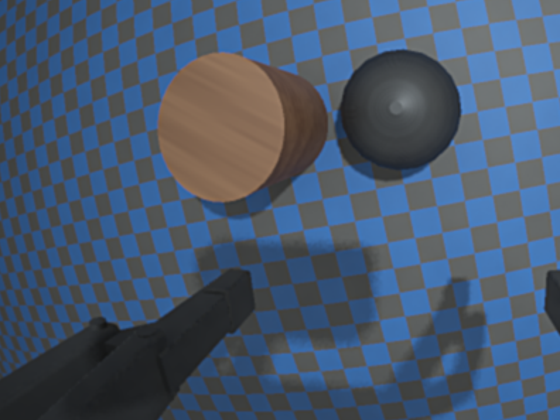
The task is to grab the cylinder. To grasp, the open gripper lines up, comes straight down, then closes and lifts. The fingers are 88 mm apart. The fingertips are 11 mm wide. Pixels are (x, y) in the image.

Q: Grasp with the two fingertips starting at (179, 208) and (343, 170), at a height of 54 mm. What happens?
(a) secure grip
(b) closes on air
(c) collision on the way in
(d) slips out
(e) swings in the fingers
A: d
